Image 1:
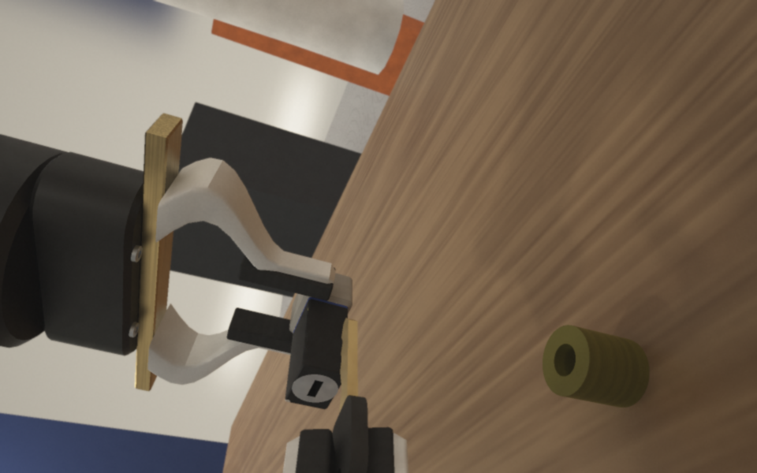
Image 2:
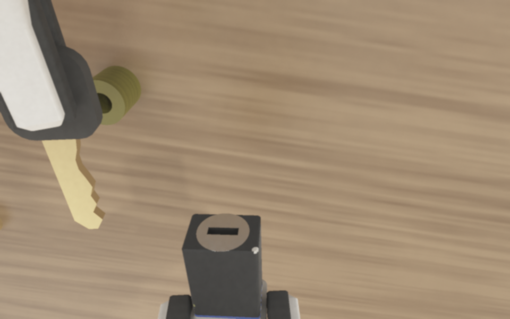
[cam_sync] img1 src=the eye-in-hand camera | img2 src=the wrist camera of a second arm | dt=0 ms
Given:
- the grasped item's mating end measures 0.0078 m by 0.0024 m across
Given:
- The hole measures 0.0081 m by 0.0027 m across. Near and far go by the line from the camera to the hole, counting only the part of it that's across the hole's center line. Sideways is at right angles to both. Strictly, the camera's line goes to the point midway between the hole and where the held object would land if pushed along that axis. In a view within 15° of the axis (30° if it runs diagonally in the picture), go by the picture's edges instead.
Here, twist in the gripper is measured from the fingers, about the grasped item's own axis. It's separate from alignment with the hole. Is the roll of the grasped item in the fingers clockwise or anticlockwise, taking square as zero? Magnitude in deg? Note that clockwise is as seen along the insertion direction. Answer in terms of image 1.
19 deg clockwise
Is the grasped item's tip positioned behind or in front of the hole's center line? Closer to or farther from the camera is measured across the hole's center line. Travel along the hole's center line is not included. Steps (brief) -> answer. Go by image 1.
Image 1: tip at (349, 321), hole at (315, 388)
Image 2: tip at (95, 225), hole at (222, 231)
Let g be the gap along the axis, d the offset away from image 1's camera, and s the offset to the right in image 1
s ≈ 8.6 mm
In image 1 it looks -17.0 mm out along the axis: 0.81 g + 0.58 d - 0.02 s = -17.0
In image 2 it looks -32.8 mm across the axis (right is positive): 1.0 d - 0.09 s = -32.8
Solving: g = 2.2 mm, d = -32.0 mm
Final answer: In front
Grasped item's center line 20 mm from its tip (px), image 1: (348, 386)
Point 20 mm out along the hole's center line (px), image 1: (310, 451)
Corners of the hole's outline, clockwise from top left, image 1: (315, 379), (323, 381), (315, 397), (306, 395)
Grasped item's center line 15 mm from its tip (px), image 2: (77, 179)
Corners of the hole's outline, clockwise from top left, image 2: (208, 227), (238, 228), (237, 235), (206, 234)
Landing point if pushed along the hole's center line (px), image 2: (97, 231)
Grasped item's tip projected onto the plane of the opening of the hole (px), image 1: (349, 315)
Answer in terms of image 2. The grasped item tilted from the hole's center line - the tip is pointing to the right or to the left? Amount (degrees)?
0 deg
